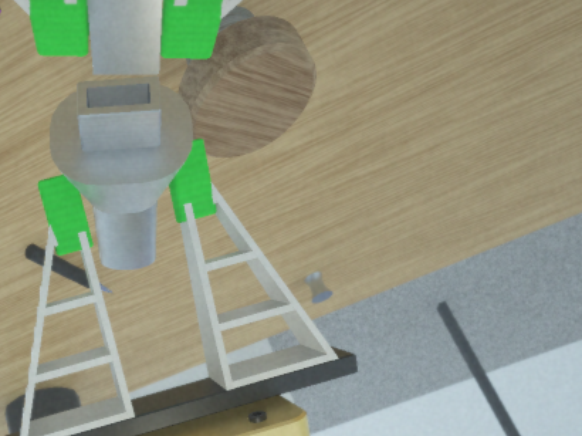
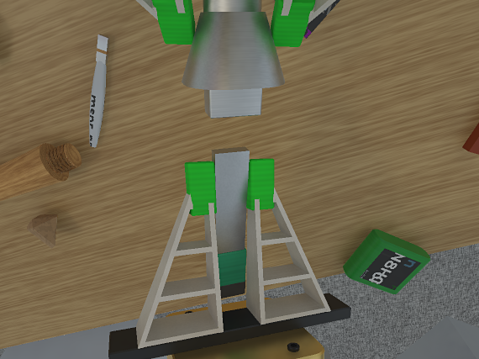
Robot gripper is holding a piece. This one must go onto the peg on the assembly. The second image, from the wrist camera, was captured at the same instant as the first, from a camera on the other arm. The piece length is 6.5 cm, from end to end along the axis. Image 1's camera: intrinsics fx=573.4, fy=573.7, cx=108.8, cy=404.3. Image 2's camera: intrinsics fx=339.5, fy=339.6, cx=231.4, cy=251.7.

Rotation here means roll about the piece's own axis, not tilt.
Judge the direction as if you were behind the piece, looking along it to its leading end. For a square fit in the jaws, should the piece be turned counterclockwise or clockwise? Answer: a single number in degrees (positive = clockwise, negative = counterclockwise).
14.7
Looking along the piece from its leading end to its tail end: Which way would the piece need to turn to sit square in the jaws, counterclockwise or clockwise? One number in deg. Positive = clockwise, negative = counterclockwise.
-14.7
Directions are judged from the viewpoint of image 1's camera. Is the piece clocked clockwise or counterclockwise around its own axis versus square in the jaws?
Clockwise
